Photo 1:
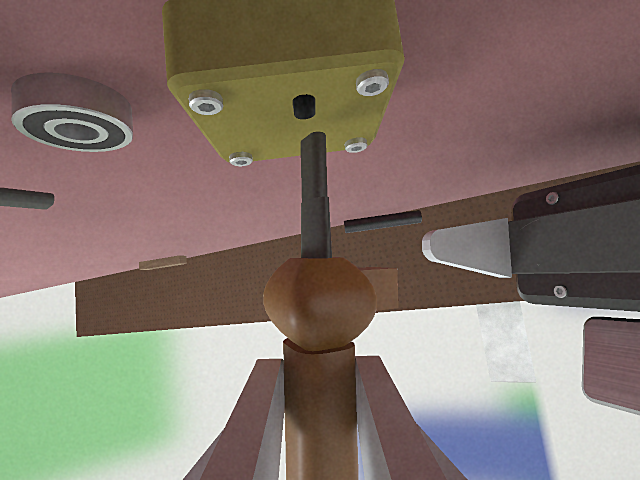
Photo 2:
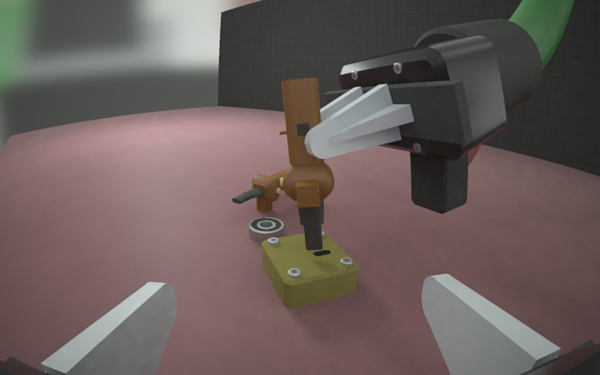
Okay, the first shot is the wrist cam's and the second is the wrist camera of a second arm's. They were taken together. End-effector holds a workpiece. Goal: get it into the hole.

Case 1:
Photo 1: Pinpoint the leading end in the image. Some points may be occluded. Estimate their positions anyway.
(312, 137)
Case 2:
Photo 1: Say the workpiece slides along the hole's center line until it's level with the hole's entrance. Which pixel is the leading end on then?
(310, 119)
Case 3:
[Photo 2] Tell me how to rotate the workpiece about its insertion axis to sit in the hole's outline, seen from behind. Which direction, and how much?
Counterclockwise, 26 degrees
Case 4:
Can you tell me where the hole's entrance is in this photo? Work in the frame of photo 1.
(304, 107)
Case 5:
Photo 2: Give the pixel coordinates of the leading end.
(314, 248)
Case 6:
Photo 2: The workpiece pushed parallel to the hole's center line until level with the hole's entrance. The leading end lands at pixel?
(313, 255)
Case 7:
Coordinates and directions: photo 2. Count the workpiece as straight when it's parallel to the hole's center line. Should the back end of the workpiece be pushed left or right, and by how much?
Right, 8°
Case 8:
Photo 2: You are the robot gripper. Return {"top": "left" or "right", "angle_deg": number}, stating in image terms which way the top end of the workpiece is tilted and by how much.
{"top": "left", "angle_deg": 8}
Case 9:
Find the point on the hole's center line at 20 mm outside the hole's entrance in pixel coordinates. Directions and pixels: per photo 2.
(325, 216)
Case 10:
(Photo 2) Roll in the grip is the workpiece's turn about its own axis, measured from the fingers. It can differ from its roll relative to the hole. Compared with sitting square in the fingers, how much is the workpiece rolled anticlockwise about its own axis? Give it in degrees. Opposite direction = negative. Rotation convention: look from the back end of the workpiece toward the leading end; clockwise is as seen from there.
-26
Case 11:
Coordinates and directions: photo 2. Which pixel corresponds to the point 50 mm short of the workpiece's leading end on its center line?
(305, 142)
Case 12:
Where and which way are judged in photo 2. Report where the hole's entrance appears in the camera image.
(322, 253)
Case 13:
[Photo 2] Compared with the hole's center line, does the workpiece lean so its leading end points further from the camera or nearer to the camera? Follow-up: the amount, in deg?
nearer, 2°
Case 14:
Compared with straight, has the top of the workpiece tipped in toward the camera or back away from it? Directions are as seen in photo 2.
It has tipped 2 degrees back away from the camera.
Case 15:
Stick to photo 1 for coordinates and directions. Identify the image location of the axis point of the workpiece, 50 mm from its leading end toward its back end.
(319, 382)
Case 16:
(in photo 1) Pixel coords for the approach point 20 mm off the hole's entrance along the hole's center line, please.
(317, 207)
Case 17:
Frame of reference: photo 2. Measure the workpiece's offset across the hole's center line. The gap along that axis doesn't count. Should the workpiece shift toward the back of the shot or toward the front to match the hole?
Toward the back
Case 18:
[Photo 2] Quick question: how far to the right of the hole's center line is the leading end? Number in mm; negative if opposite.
-3.8
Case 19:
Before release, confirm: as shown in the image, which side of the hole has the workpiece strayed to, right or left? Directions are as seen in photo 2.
Left
